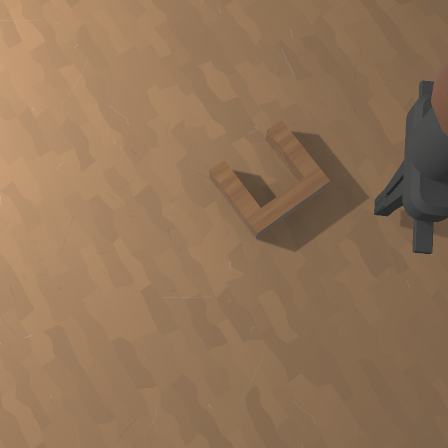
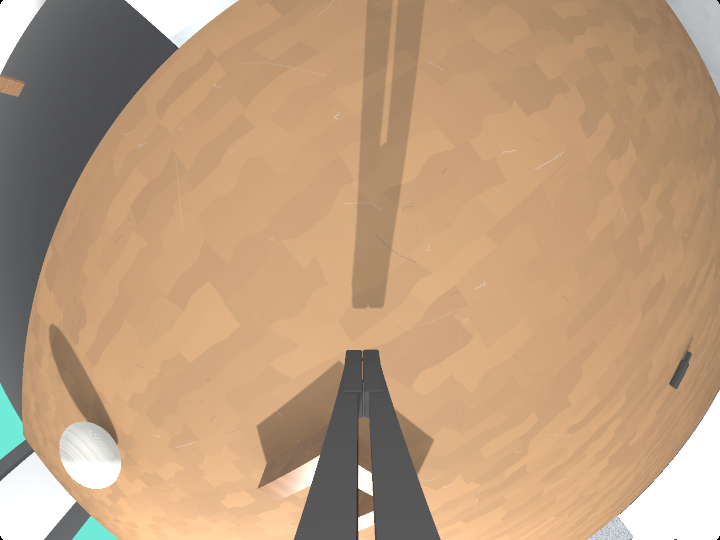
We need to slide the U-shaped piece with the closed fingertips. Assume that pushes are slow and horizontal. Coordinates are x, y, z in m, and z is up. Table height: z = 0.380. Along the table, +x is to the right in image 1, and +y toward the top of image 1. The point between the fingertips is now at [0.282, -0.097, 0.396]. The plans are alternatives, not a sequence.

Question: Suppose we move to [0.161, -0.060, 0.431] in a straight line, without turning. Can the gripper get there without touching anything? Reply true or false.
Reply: true

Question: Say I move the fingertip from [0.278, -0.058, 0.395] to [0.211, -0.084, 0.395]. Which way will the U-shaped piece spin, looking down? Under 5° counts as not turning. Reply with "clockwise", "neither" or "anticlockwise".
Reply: clockwise

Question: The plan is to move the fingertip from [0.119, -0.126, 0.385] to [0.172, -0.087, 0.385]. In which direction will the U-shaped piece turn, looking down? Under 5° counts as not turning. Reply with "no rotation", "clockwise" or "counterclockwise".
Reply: no rotation
